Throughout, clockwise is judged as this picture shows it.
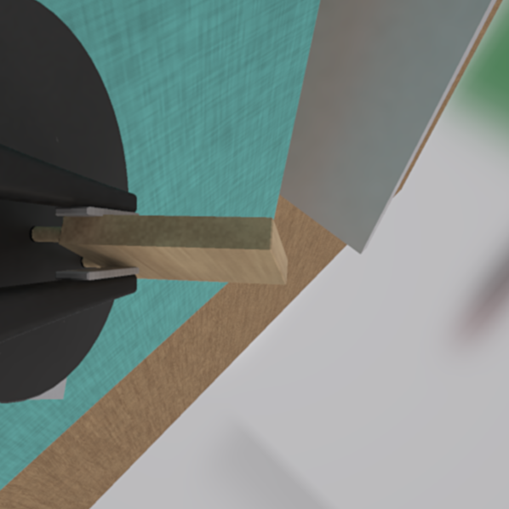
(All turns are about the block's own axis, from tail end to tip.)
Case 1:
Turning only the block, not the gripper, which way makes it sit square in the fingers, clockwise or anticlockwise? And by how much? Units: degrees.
Anticlockwise, 17°
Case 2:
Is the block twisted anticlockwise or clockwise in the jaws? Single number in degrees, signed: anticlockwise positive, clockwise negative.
-17
